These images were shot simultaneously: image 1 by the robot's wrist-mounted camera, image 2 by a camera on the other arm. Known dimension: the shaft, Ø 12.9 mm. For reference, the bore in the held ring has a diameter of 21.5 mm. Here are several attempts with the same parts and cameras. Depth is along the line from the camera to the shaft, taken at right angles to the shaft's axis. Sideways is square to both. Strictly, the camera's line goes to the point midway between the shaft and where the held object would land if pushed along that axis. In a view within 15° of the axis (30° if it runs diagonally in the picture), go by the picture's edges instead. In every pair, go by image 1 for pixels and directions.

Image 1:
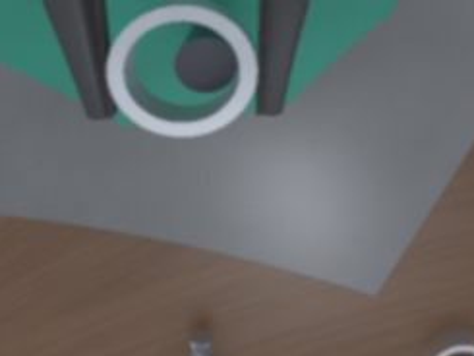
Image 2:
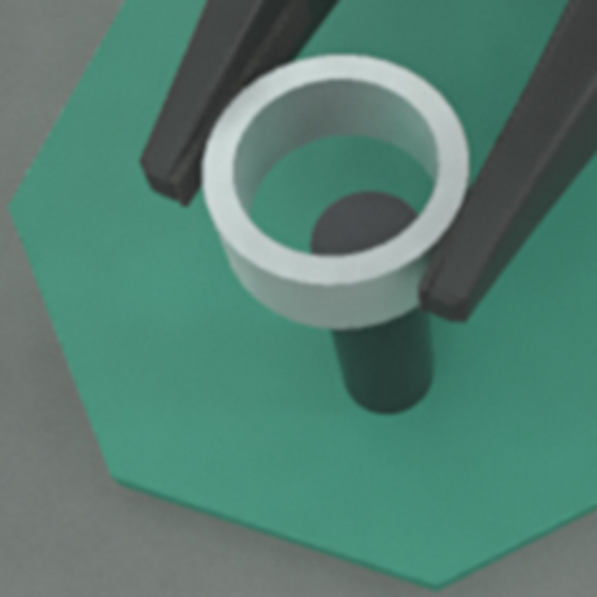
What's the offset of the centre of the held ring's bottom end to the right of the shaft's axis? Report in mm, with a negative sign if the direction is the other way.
-4

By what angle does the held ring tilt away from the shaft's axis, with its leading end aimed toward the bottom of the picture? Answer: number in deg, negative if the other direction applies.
0

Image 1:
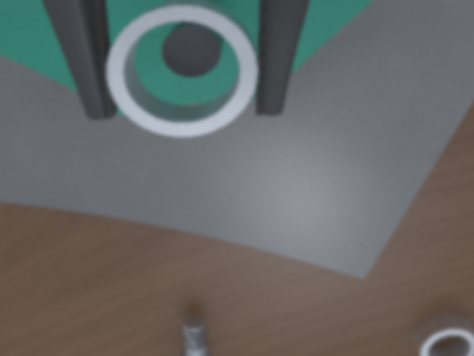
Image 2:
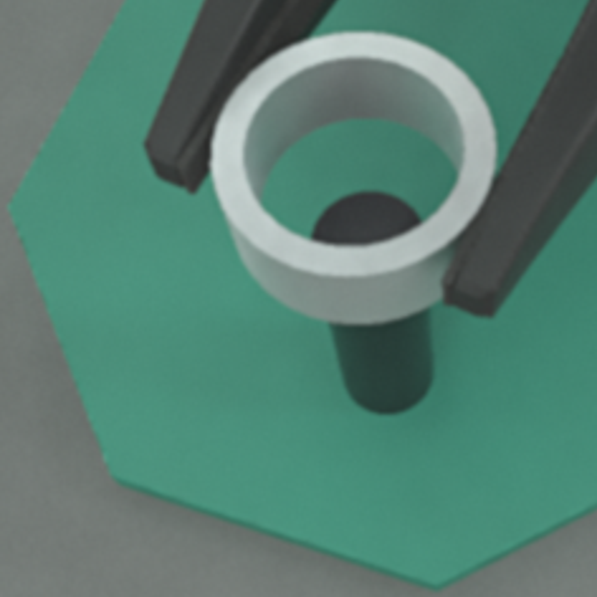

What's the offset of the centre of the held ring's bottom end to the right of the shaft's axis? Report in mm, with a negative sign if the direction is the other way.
0

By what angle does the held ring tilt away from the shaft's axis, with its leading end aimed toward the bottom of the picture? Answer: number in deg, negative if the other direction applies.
0

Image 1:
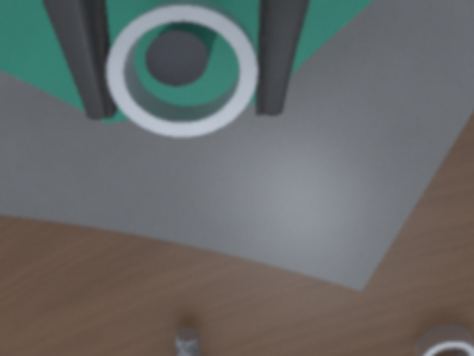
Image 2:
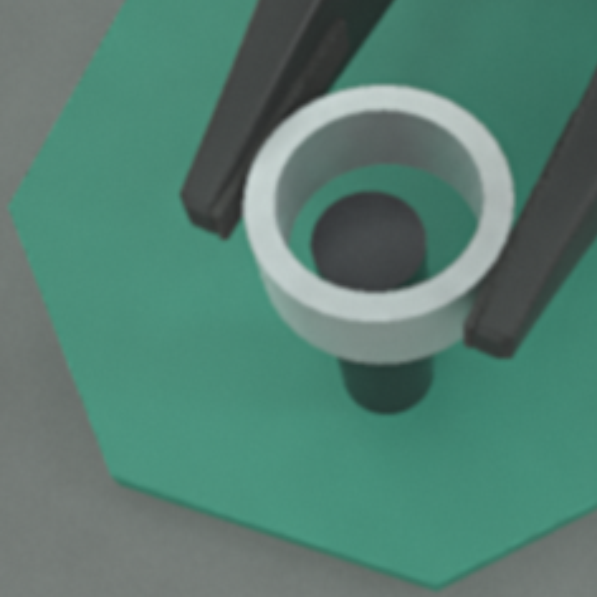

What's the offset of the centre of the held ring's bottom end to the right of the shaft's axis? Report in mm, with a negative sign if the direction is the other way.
+2

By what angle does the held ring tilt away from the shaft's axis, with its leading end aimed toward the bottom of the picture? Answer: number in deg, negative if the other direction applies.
0

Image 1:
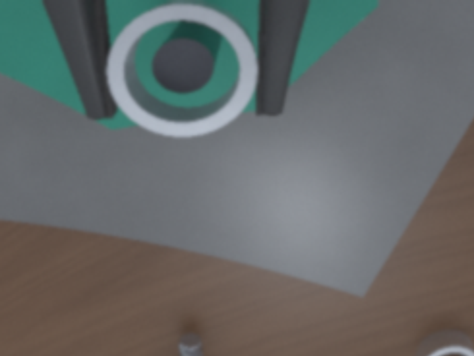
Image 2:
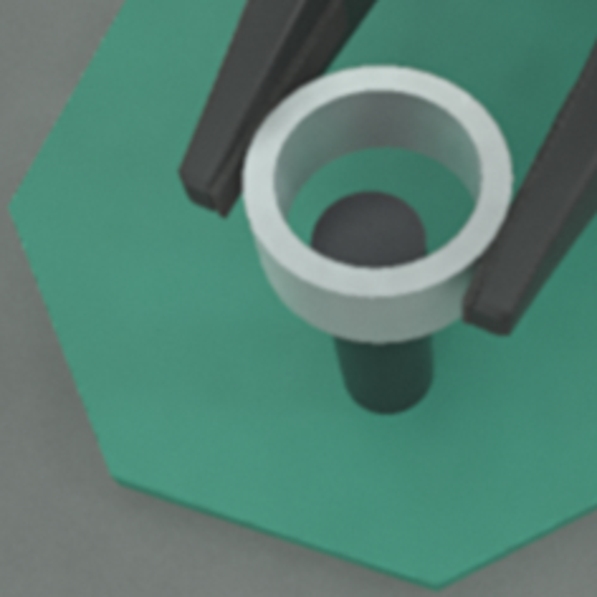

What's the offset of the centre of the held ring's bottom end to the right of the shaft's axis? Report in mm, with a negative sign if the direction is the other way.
+1

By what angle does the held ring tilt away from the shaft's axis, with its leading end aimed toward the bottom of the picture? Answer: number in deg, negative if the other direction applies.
+1

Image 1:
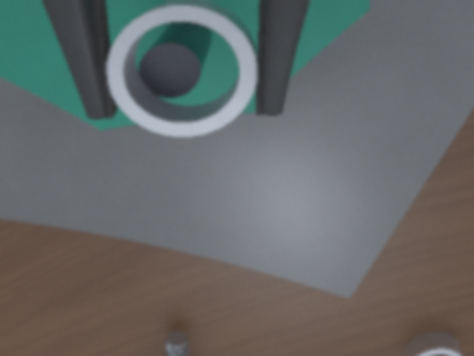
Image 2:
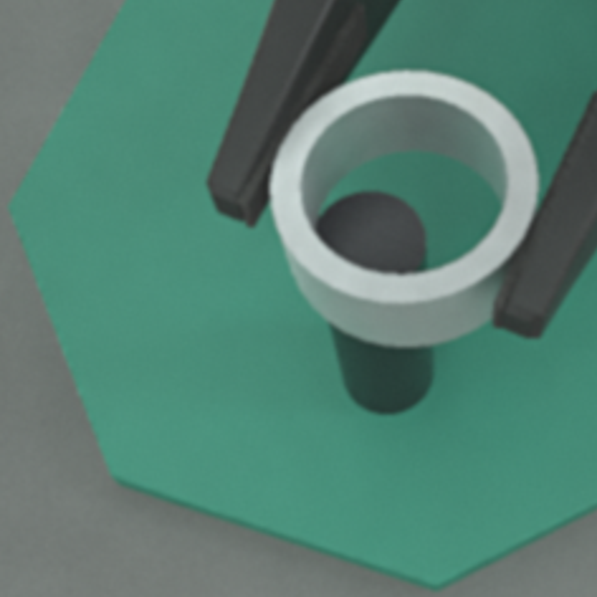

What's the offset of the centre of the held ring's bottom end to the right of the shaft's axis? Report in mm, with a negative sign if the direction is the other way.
+2

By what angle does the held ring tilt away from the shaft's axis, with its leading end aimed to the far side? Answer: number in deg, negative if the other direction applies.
-1
